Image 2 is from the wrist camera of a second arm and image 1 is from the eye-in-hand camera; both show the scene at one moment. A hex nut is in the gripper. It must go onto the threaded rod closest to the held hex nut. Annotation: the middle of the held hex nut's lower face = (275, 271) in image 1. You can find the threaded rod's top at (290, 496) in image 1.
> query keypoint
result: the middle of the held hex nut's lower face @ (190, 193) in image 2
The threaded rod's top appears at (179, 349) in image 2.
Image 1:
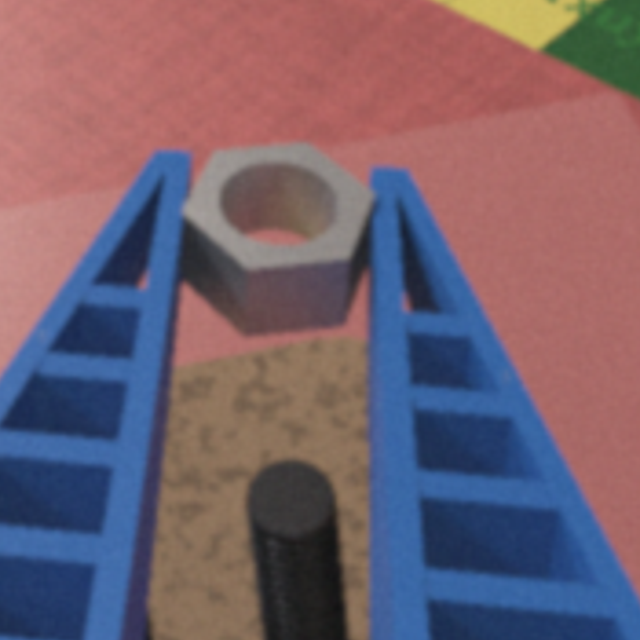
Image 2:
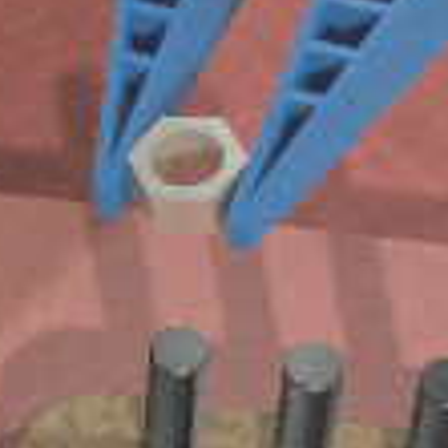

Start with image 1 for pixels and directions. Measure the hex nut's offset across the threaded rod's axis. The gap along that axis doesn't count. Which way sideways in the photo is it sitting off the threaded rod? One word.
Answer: right
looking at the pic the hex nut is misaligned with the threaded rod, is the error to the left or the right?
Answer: to the right
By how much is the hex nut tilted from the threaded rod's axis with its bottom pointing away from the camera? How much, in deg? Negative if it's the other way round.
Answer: -2.1
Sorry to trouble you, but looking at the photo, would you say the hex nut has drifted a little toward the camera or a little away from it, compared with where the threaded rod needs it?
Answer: toward
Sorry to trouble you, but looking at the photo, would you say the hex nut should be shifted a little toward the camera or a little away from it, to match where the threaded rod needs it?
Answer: away
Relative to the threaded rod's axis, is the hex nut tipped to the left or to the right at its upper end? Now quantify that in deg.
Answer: right, 7.0°
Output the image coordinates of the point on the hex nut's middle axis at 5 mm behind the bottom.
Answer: (278, 221)
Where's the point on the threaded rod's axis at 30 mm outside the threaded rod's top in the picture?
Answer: (260, 236)
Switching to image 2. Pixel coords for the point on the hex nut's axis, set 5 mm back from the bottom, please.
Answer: (188, 167)
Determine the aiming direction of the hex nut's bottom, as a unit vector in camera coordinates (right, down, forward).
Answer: [0.09, 0.63, 0.77]
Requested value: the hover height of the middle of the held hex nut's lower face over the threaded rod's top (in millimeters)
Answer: 29 mm
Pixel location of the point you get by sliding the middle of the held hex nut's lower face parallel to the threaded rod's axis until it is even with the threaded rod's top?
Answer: (178, 332)
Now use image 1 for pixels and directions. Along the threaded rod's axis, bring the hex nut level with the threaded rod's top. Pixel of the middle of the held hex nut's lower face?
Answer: (303, 522)
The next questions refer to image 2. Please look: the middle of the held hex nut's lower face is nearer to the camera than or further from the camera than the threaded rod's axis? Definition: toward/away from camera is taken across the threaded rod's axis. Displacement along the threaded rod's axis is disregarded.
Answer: further
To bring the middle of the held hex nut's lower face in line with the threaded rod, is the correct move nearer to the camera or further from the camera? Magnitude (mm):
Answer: nearer, 3 mm
